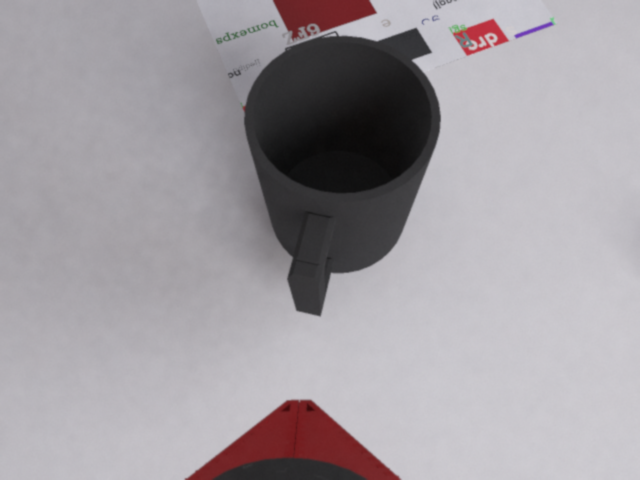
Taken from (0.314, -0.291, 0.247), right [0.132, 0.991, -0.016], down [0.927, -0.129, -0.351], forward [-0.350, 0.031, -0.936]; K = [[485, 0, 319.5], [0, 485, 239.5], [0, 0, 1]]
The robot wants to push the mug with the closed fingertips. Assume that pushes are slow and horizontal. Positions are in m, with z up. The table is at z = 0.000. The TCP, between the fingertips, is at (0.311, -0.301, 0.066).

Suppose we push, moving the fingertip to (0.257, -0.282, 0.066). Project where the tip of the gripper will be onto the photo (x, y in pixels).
(332, 264)

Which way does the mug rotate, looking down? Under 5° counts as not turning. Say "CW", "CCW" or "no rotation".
no rotation
